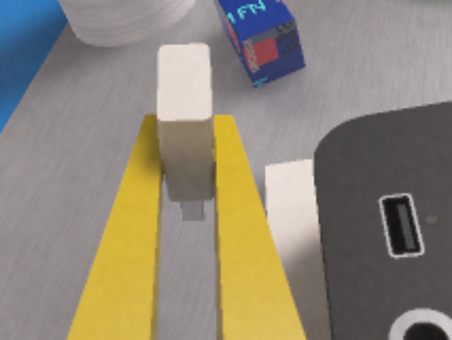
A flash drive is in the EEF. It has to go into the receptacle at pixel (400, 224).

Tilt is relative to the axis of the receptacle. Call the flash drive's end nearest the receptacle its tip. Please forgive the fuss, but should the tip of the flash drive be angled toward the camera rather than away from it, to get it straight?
Yes
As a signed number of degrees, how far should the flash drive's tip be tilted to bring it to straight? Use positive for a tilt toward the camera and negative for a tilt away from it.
+10°
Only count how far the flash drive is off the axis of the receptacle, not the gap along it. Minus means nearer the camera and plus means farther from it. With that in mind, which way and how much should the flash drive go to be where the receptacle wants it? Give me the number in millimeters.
-17.5 mm
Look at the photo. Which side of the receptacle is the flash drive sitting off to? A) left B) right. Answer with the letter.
A
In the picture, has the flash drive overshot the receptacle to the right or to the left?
It has overshot to the left.
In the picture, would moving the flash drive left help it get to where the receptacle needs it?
No
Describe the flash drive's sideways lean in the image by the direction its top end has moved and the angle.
Right, 13°
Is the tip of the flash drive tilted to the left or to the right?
The tip is tilted to the left.
